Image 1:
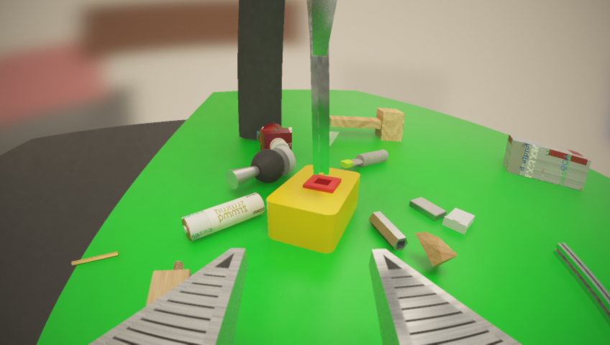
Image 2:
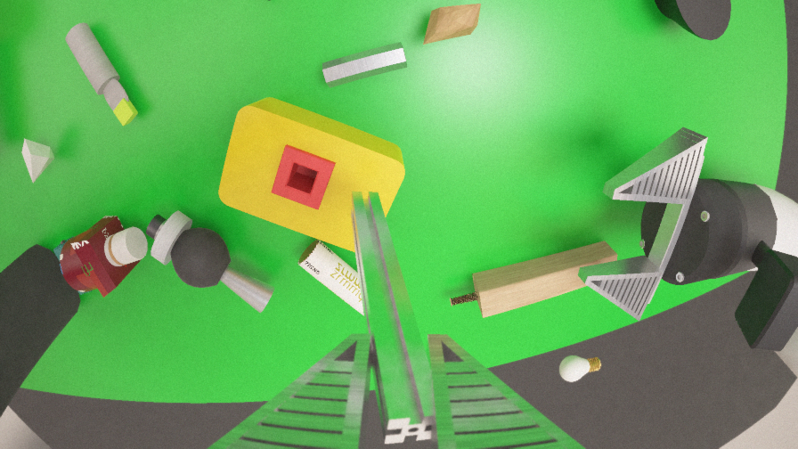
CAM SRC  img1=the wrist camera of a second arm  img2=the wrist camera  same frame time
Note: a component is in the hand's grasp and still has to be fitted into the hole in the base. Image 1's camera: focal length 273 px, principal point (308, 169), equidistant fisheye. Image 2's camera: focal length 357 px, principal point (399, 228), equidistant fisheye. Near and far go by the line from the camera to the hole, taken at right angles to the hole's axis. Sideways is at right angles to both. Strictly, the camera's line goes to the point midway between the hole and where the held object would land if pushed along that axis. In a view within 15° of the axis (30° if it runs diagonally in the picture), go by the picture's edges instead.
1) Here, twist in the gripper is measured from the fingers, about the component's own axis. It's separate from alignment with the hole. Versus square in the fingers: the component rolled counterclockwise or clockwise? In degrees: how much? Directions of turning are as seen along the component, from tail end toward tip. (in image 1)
Clockwise, 6°
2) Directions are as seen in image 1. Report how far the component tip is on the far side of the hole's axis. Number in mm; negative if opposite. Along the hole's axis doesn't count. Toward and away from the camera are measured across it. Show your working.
Image 1: tip at (321, 170), hole at (322, 181)
Image 2: tip at (364, 203), hole at (301, 179)
Let g be the gap along the axis, d the offset away from image 1's camera, and s the offset to the right in image 1
s ≈ -1.2 mm
In image 1 it looks 6.5 mm out along the axis: 0.92 g + 0.4 d = 6.5
In image 2 it looks 25.5 mm across the axis (right is positive): -0.86 d - 0.51 s = 25.5
Solving: g = 19.6 mm, d = -28.9 mm
=> -28.9
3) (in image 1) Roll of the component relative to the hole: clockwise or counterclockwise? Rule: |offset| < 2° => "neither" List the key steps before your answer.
Across its tip, its midline runs from (313, 170) to (329, 170)
Matched to the hole, that would run from (314, 169) to (328, 172)
So it's rolled about 17° counterclockwise
=> Counterclockwise
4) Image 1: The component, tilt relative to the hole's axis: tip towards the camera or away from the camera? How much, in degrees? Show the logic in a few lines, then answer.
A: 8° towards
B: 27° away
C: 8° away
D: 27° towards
If it were straight, the component would be seen about 69° from end-on
It's seen about 61° from end-on
Its tail end leans 69 - 61 = 8° towards the camera, so its tip points away from the camera
=> C
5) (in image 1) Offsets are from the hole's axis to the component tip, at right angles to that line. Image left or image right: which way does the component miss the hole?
Image left
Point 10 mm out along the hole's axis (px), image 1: (323, 168)
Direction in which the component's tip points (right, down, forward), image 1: [0.03, 0.88, 0.48]
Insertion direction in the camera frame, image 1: [-0.03, 0.93, 0.36]
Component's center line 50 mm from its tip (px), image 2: (380, 285)
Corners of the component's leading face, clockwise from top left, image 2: (352, 191), (377, 191), (375, 214), (350, 214)
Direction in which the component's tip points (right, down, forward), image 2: [-0.17, -0.50, 0.85]
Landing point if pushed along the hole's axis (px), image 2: (366, 185)
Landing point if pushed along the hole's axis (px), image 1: (320, 198)
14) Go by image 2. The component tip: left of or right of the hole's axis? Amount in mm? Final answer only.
Right, 27.8 mm
